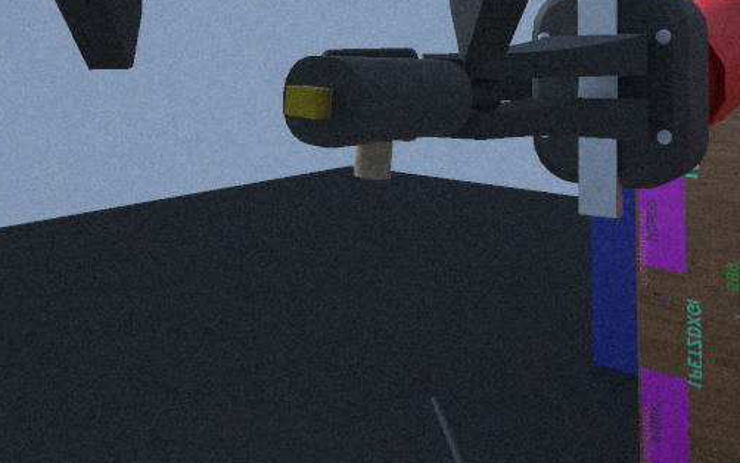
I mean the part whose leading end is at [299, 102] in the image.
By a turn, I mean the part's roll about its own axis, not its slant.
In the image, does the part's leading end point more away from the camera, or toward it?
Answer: toward
